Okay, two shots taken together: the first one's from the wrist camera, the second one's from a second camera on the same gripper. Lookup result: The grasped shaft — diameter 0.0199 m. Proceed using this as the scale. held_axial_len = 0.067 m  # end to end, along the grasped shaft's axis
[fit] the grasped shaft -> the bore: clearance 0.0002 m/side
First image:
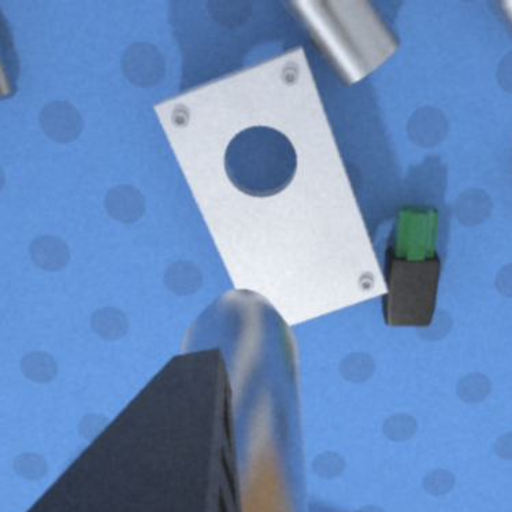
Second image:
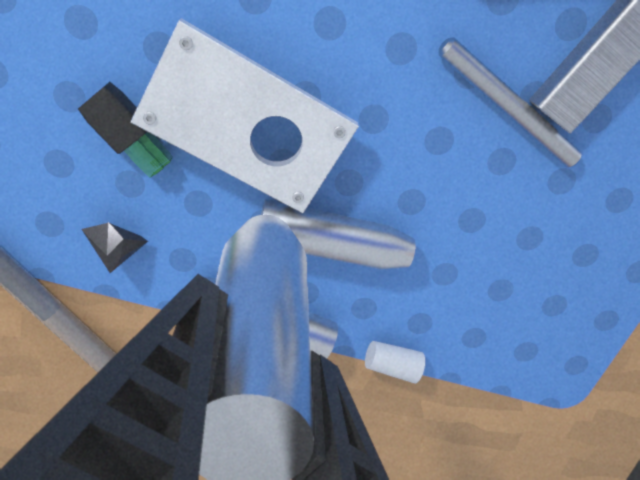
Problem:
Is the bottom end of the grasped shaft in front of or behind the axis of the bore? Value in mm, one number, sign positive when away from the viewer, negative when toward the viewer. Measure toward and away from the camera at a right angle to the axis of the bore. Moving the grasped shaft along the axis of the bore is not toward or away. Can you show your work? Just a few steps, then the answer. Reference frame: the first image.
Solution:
The first image: tip at (242,322), bore at (260,162)
The second image: tip at (266,238), bore at (276,141)
Let g be the gap along the axis, d the offset away from the first image's camera, and s the offset to the right in the first image
s ≈ -2.3 mm
In the first image it looks 28.7 mm out along the axis: 0.28 g + 0.96 d + 0.02 s = 28.7
In the second image it looks 24.2 mm out along the axis: 0.32 g - 0.72 d + 0.61 s = 24.2
Solving: g = 89.0 mm, d = 4.0 mm
So: 4.0

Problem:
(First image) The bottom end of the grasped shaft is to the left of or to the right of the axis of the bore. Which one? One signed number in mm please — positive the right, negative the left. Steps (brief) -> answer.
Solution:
Tip at (242,322), bore at (260,162)
Gap along the axis ≈ 89.1 mm
Pushed straight in, it lands at (251,175)
Its miss has a component of 8.4 px to the left
Scale that way ≈ 3.63 px/mm
Offset = 8.4 / 3.63 = 2.3 mm
So: -2.3
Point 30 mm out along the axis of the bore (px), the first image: (259,197)
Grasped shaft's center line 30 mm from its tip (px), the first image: (236,413)
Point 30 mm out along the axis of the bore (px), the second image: (274,170)
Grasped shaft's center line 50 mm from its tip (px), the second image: (254,369)
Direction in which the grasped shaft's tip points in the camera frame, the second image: [-0.04, -0.46, 0.88]
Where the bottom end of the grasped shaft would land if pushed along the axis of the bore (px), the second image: (275,130)
